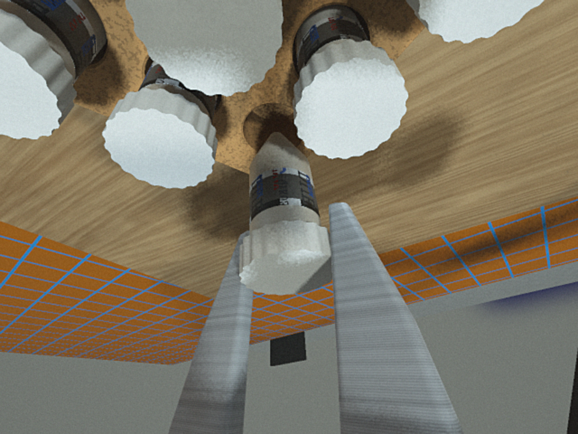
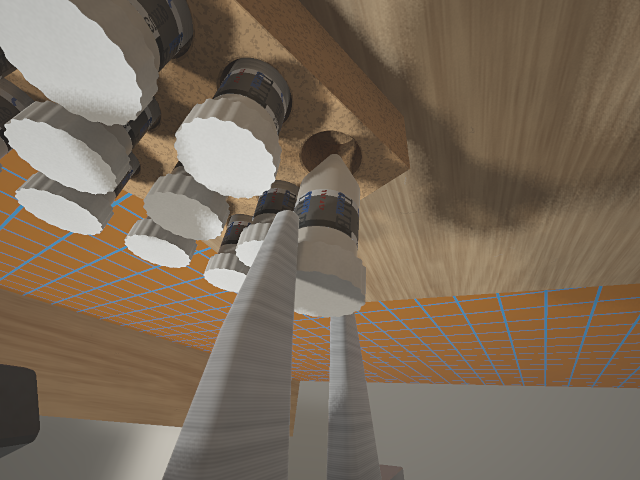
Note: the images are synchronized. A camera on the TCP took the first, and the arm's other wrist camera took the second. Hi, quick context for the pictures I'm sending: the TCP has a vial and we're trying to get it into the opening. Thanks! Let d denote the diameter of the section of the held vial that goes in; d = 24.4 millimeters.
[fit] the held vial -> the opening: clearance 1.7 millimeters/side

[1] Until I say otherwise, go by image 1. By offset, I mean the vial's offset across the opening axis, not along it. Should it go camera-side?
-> Yes.

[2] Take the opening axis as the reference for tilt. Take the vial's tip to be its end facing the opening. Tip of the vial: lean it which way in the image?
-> Right

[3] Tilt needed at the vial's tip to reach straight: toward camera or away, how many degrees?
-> Toward, 2°

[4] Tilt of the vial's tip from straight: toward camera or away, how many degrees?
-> Away, 2°

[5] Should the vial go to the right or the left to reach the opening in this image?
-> The left

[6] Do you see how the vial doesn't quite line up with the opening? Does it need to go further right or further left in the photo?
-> It needs to go further left.

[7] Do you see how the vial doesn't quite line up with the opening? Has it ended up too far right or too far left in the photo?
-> It's ended up too far right.
